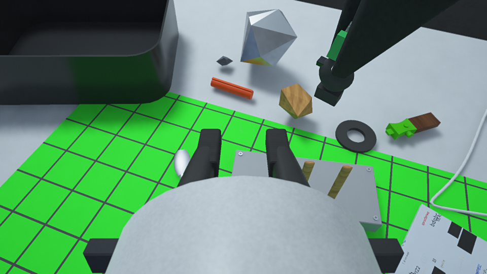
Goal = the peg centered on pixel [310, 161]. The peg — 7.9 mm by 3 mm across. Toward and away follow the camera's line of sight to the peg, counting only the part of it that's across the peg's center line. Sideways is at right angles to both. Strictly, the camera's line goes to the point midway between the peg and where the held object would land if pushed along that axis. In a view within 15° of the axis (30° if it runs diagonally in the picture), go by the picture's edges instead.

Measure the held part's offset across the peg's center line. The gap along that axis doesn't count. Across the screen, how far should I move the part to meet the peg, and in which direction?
3.7 mm to the right
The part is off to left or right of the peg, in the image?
Left
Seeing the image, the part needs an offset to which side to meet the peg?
The right
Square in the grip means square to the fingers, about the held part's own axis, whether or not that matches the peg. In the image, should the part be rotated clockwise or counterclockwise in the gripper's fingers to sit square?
counterclockwise
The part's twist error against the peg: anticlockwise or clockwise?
The twist error is clockwise.
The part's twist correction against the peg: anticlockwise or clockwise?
The twist correction is anticlockwise.
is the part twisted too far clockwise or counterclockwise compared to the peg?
clockwise
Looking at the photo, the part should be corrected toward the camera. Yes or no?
Yes
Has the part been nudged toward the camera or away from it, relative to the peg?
Away from it
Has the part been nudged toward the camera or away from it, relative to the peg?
Away from it
